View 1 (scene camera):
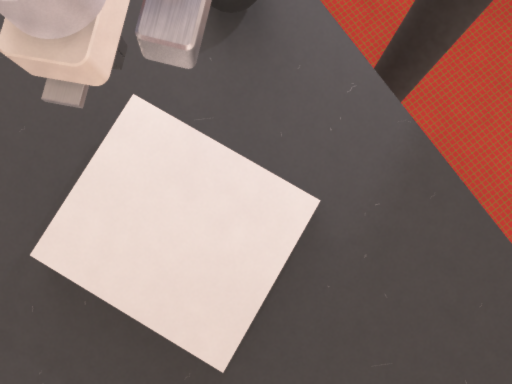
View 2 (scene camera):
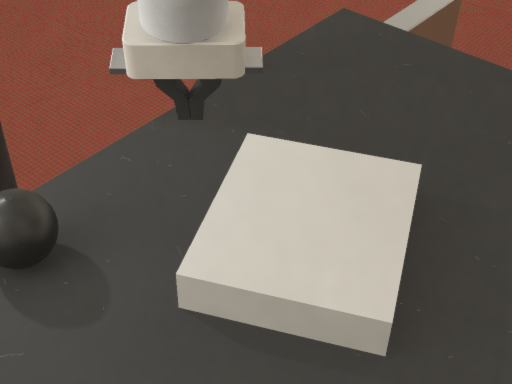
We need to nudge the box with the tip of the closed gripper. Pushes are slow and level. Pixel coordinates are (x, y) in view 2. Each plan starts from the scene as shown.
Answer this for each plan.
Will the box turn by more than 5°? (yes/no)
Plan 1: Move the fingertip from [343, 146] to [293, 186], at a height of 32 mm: yes
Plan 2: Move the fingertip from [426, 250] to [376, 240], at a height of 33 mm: no
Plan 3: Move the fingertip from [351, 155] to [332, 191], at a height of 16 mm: no
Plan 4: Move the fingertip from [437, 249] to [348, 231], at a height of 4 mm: yes
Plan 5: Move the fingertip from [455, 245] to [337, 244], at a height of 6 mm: no
